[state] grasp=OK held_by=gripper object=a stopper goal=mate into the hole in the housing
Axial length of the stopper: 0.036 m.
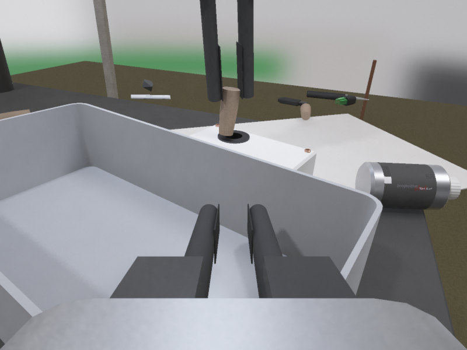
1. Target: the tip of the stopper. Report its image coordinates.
(225, 133)

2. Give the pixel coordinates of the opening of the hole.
(233, 135)

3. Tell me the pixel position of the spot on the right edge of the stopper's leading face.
(232, 134)

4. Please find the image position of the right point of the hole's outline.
(242, 135)

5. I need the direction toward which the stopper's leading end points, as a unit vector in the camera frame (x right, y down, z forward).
[-0.13, 0.90, 0.42]

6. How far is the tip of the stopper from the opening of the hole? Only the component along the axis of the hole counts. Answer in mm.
2.3 mm

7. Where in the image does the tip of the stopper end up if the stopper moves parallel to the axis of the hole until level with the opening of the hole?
(225, 136)

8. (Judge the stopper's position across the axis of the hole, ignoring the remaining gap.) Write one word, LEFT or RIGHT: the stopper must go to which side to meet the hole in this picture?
RIGHT

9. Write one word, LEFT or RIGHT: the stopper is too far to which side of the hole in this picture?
LEFT

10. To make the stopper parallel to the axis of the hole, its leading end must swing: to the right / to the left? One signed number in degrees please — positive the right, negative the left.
5.2

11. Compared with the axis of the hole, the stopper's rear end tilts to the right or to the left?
right

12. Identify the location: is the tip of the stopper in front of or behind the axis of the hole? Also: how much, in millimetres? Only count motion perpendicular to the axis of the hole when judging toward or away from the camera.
Unclear from this view: probably between 6.0 mm in front and 4.0 mm behind. I'd look again from closer, or from another side.

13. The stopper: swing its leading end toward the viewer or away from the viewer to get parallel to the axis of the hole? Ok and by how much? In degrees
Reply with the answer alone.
away, 3.4°

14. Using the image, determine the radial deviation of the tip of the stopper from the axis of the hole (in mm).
6.8 mm

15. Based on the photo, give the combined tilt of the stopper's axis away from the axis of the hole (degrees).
6.3°
